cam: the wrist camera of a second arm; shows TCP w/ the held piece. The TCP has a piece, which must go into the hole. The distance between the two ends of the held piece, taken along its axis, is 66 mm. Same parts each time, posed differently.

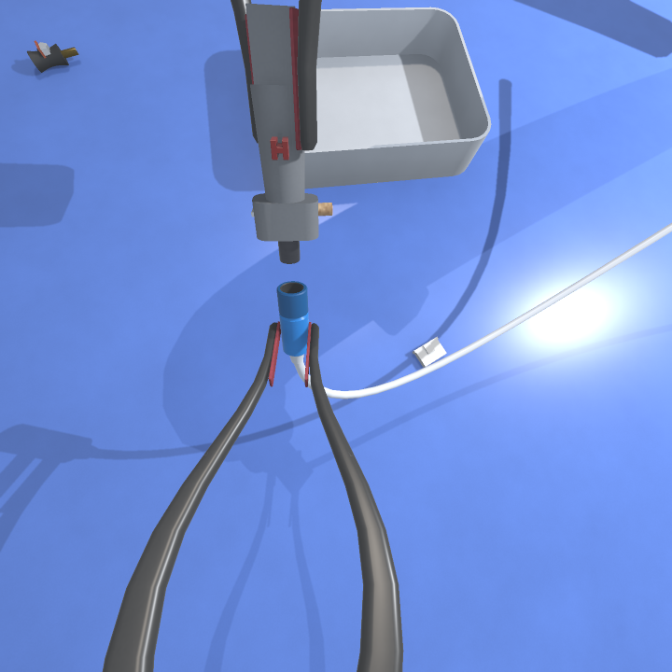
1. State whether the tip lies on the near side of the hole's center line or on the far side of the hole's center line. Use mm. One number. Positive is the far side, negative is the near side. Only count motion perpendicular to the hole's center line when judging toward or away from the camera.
0
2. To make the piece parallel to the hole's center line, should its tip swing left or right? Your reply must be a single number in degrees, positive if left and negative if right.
0.0
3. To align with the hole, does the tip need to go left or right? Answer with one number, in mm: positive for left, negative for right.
0

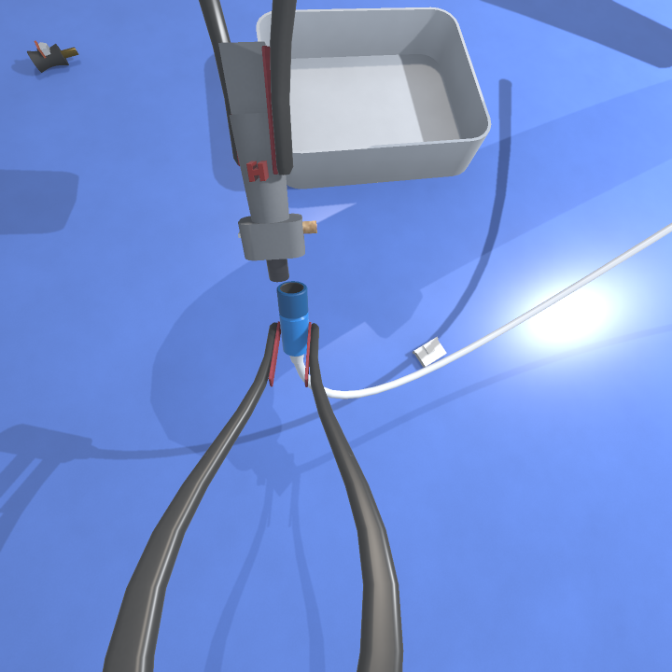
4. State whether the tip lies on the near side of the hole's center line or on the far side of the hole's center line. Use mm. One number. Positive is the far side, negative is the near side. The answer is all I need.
-1
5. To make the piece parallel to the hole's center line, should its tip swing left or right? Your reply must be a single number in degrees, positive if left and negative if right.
2.8
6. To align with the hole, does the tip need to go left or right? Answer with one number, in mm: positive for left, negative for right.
-4

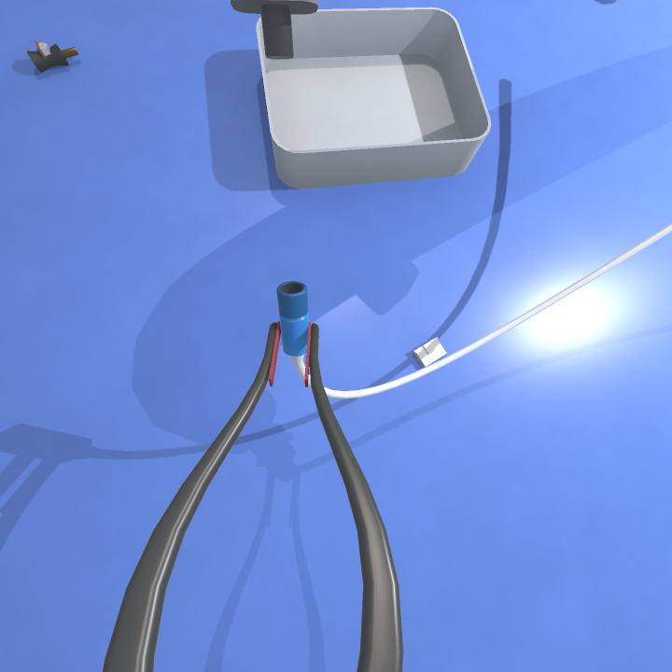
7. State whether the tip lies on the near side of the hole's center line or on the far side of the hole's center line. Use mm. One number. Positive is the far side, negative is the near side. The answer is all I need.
1
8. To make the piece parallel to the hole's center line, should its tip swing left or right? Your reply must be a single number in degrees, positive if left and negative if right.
1.6
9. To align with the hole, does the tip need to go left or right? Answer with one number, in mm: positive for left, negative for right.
1

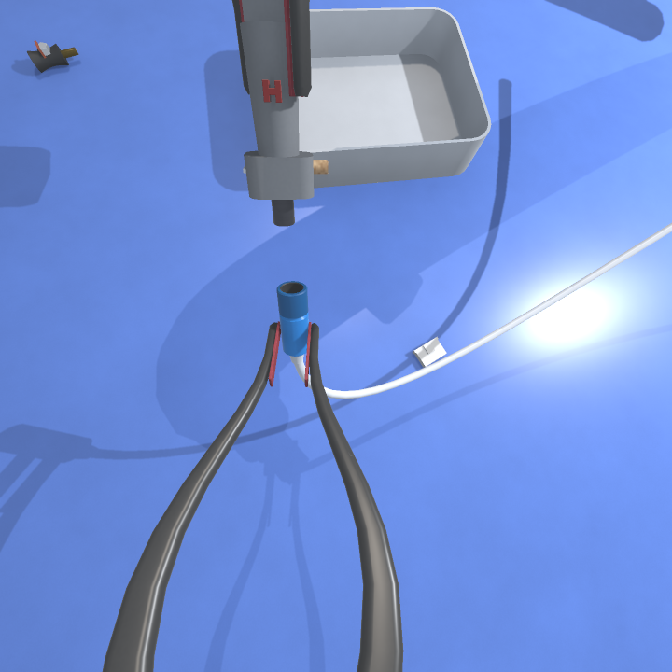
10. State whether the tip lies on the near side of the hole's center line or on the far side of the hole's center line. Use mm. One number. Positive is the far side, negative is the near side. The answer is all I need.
4
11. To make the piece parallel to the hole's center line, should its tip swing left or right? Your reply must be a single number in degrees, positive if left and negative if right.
0.0
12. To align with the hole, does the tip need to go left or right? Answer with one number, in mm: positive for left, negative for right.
-1

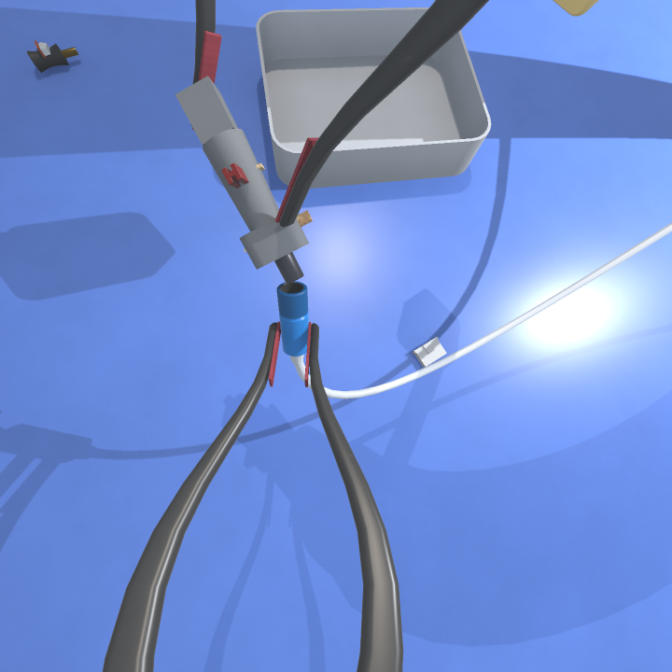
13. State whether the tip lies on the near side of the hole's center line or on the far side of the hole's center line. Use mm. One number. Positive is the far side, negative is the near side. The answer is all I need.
-2
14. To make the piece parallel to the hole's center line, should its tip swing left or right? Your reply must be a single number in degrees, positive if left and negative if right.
23.9
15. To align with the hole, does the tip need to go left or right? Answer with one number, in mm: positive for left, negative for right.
2

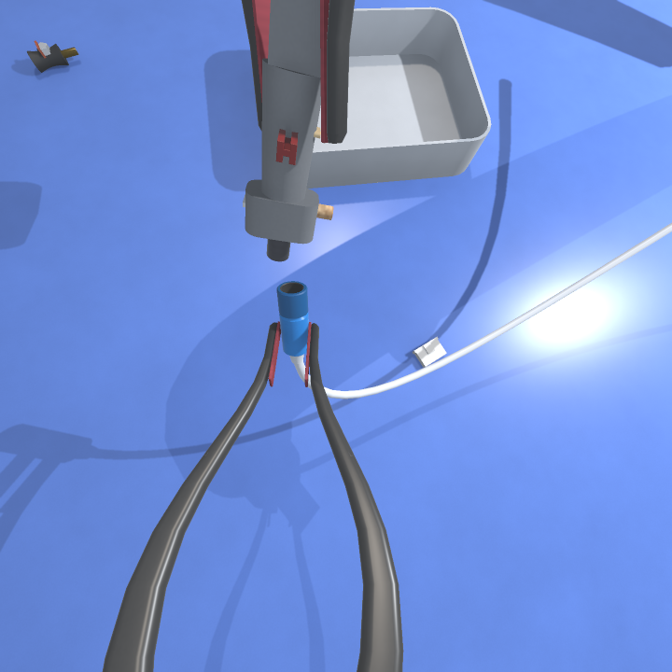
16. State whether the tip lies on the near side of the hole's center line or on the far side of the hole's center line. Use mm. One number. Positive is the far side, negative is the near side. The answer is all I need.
-7
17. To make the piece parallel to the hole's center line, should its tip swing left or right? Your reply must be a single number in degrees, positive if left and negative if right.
-9.2
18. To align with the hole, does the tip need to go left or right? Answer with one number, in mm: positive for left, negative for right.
-4
